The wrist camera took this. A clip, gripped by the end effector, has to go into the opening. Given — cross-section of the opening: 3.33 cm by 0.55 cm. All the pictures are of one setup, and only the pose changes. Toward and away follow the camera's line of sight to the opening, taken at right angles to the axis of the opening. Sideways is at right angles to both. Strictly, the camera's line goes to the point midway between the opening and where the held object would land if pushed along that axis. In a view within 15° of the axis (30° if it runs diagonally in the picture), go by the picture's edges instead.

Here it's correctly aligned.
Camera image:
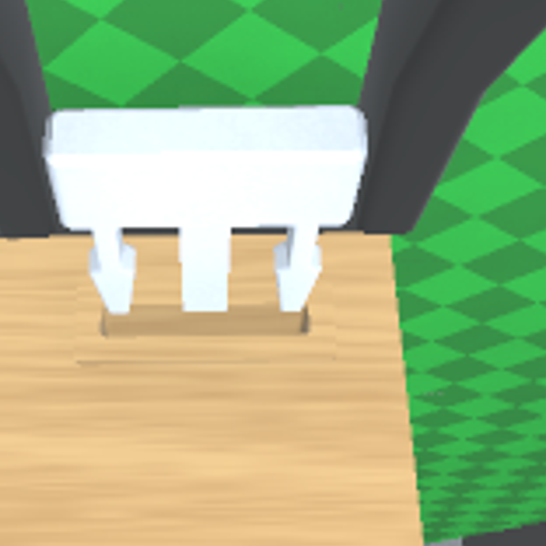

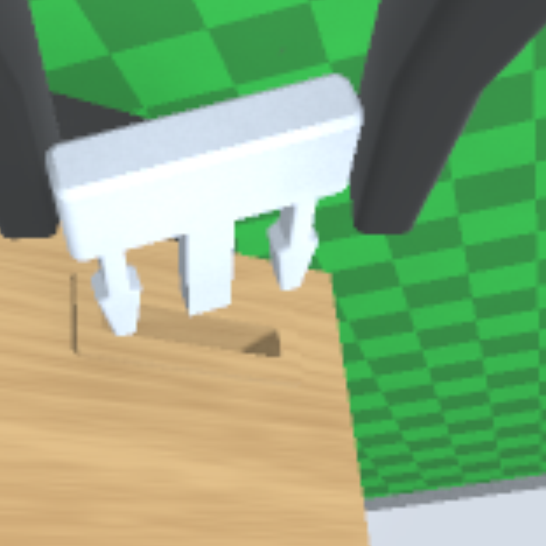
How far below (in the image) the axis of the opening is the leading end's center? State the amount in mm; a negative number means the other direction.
-3.0
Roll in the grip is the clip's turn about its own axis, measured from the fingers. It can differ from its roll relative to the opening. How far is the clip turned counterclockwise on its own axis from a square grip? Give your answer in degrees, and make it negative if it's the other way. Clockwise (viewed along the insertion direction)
16
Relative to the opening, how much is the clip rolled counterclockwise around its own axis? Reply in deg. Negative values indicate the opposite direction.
12
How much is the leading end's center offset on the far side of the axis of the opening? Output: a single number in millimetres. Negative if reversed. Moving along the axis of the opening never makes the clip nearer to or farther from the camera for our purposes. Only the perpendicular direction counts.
-1.2
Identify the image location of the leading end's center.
(205,297)
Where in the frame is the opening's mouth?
(194,329)
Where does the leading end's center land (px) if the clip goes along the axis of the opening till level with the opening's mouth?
(179,317)
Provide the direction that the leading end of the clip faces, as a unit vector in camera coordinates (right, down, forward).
[0.02, 0.45, 0.89]

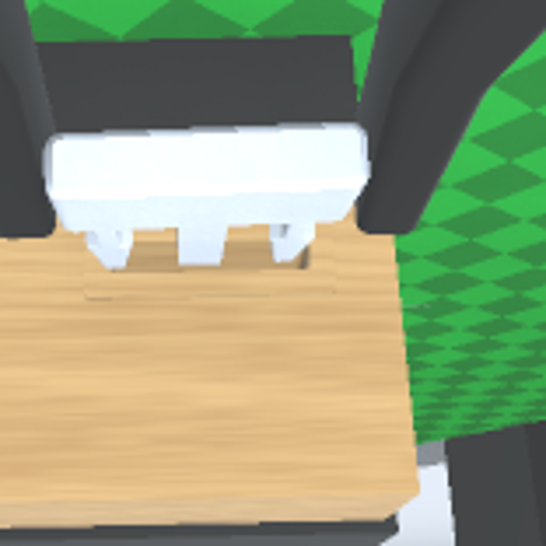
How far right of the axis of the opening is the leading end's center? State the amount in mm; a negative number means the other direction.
-1.7
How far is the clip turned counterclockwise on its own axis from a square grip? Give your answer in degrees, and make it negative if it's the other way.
2
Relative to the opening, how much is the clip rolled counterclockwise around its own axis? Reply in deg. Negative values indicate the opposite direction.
1
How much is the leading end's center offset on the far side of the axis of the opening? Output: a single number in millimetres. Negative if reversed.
-3.3
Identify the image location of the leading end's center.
(198,249)
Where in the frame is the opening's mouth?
(209,255)
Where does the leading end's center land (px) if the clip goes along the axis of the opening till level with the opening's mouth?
(198,274)
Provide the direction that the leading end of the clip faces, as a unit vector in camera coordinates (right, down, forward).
[0.00, 0.22, 0.98]

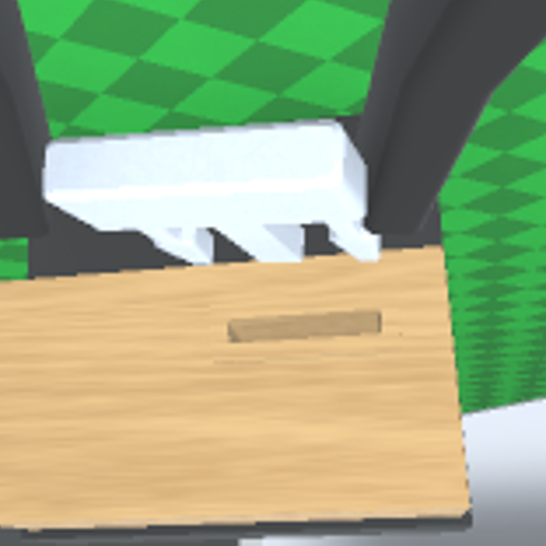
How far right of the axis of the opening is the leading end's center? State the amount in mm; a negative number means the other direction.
2.7
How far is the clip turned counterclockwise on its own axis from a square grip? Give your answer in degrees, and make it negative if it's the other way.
-4
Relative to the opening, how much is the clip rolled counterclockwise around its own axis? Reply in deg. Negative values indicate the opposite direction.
-6
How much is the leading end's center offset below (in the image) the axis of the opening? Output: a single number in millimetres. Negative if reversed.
4.0
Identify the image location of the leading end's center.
(283,247)
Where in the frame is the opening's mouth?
(303,326)
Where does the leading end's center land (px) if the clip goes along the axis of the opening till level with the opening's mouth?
(317,343)
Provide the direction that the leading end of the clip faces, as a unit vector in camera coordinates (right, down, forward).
[0.35, 0.21, 0.91]

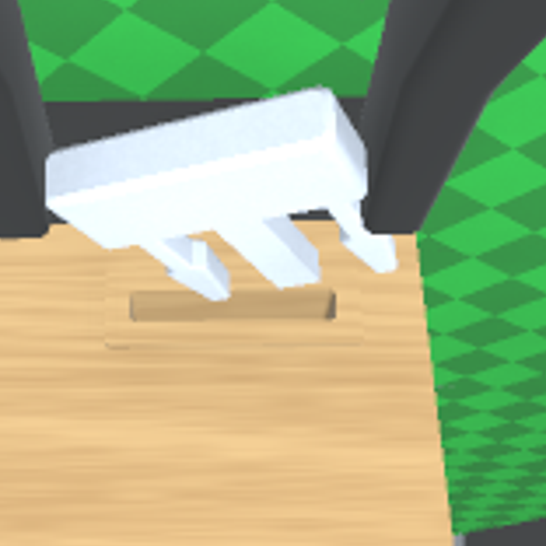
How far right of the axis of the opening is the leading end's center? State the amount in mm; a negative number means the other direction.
9.7
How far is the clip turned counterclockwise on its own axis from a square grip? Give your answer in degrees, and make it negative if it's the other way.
1
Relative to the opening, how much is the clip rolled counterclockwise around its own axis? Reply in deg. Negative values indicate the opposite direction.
0
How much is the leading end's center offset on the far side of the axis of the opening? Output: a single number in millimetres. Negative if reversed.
1.5
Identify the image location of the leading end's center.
(299,271)
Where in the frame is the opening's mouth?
(232,305)
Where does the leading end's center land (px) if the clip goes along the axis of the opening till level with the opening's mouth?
(293,304)
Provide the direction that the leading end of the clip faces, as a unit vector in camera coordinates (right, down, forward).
[0.41, 0.32, 0.85]

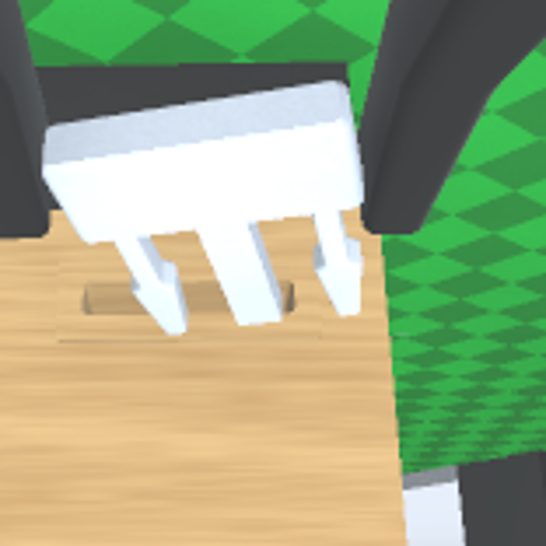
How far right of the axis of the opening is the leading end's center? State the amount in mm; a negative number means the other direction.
11.1
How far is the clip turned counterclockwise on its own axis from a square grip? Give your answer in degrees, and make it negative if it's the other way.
-1
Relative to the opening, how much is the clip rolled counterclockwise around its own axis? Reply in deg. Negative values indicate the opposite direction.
0
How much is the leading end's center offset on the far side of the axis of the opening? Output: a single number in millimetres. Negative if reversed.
-3.6
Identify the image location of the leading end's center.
(260,310)
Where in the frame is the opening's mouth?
(188,297)
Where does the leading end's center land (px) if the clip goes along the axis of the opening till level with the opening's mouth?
(258,323)
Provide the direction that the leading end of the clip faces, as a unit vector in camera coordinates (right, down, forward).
[0.25, 0.51, 0.82]

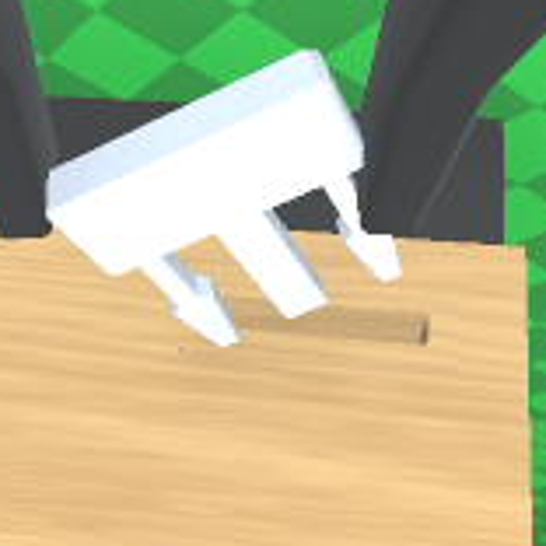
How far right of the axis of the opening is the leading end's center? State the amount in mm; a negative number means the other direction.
-1.9
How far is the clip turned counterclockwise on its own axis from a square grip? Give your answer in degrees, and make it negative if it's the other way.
12
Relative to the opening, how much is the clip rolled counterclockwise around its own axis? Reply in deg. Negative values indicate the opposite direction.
20
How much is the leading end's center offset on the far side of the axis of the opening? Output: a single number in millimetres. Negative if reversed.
1.0
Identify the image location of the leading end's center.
(304,298)
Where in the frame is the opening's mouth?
(317,319)
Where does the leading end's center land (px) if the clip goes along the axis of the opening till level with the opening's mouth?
(304,313)
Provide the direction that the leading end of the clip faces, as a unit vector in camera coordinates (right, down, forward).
[0.43, 0.45, 0.78]

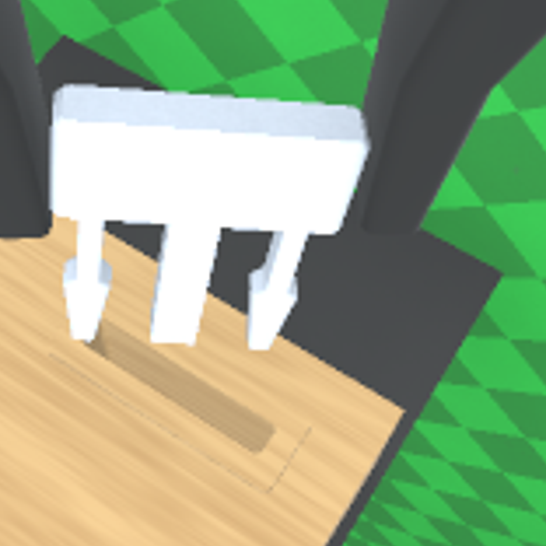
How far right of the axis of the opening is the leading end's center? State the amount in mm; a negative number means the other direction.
-0.3
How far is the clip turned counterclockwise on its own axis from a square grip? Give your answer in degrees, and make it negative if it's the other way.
1
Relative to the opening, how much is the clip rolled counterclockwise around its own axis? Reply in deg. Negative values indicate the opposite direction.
34
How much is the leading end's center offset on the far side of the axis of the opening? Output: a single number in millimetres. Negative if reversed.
4.9
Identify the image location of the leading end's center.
(171,331)
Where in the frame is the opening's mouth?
(177,383)
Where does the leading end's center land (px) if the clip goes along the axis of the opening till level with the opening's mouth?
(173,354)
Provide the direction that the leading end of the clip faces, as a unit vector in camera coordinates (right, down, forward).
[-0.11, 0.61, 0.79]
